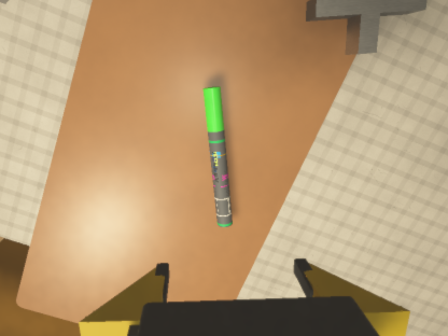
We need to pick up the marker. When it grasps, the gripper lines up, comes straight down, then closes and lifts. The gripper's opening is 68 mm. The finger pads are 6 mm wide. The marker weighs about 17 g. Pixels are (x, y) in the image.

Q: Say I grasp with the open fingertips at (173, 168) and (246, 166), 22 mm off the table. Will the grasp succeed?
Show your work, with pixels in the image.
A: Way in: clear.
Between the pads: nothing. They close 6 mm short of it.
Answer: No.
